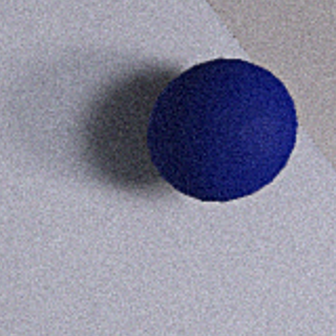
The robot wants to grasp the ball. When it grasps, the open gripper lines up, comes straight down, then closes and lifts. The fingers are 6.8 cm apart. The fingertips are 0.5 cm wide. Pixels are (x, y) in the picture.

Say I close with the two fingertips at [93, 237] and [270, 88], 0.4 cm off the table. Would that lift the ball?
Yes
